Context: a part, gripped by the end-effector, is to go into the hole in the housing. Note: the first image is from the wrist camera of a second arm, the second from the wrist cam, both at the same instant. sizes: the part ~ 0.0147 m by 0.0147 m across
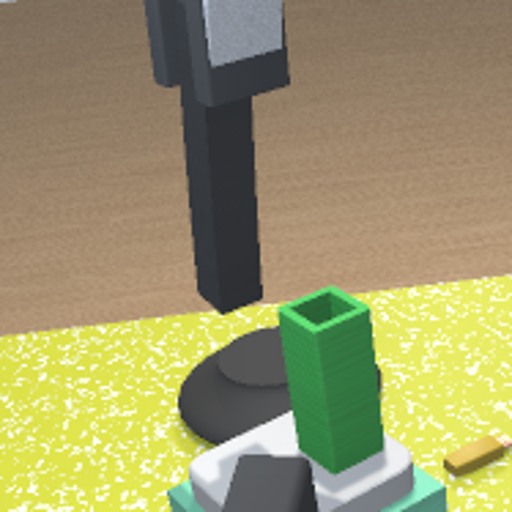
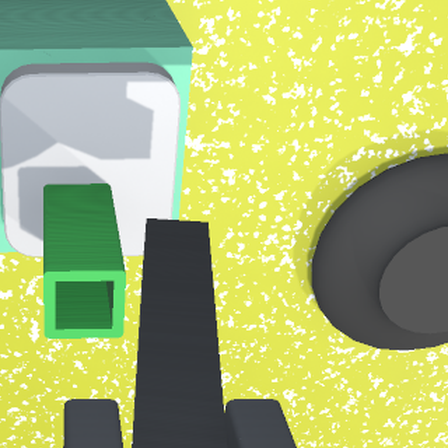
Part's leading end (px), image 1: (230, 298)
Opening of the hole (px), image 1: (323, 308)
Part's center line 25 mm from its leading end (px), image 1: (224, 228)
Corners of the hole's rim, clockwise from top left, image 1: (289, 308), (329, 291), (357, 307), (316, 325)
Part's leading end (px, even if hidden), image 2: (174, 244)
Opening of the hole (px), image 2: (84, 305)
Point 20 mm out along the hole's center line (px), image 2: (88, 352)
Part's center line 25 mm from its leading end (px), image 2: (174, 300)
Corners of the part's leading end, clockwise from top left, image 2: (150, 220), (203, 223), (197, 268), (146, 264)
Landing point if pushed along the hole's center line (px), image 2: (173, 239)
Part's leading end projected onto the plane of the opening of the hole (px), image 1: (231, 306)

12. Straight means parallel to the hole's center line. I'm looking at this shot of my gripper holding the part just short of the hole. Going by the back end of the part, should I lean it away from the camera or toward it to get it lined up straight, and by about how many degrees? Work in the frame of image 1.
Away from the camera, 7°

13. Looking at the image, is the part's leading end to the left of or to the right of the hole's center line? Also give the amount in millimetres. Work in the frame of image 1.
28 mm left

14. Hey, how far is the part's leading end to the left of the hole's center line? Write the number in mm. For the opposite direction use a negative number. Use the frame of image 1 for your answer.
28

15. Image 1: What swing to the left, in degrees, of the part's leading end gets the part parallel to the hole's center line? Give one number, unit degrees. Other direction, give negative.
-4

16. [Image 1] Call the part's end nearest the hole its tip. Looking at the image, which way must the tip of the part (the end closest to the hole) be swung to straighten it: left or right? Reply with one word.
right

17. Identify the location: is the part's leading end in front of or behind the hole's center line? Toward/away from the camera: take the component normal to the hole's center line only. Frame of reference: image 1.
Behind

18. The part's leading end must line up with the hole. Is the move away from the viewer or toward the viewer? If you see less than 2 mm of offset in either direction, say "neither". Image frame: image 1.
Toward

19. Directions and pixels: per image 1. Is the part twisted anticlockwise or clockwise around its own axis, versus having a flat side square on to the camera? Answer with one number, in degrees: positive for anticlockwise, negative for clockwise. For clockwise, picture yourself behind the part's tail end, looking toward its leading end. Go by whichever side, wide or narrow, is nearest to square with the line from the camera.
28

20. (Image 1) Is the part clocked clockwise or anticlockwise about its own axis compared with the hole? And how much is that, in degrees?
1° clockwise

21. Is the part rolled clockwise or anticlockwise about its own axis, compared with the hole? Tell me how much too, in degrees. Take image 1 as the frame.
1° clockwise
